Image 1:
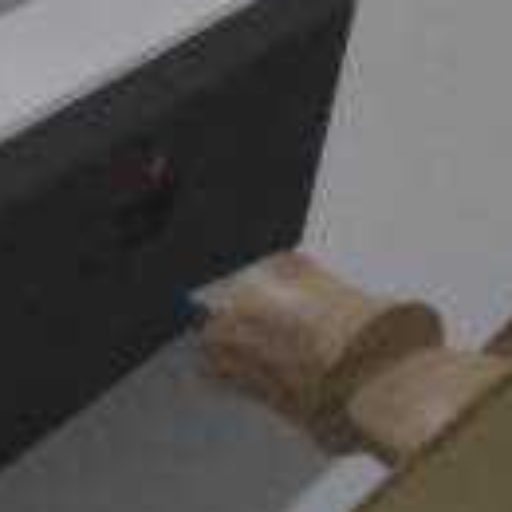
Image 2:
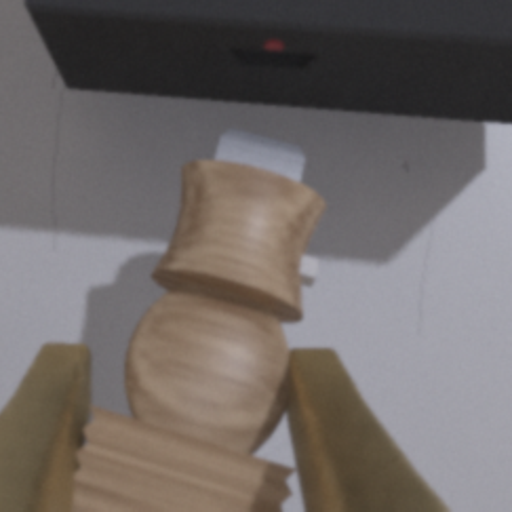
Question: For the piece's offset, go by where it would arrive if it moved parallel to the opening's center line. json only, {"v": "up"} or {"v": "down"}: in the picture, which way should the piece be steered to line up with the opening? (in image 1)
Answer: {"v": "up"}
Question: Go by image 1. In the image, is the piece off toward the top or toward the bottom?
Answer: Bottom
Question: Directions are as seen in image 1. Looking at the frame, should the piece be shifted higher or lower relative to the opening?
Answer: Higher
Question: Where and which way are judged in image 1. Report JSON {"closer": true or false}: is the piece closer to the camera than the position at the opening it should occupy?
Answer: {"closer": false}
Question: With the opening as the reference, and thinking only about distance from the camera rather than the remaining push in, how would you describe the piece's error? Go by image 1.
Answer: Further from the camera than the target
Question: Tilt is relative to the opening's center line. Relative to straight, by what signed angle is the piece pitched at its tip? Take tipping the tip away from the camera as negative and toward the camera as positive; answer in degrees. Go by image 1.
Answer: -14.0°
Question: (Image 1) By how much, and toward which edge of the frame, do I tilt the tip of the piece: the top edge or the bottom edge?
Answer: 2.0° toward the top edge
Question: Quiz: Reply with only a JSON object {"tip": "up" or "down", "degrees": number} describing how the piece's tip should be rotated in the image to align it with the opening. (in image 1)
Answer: {"tip": "up", "degrees": 2.0}
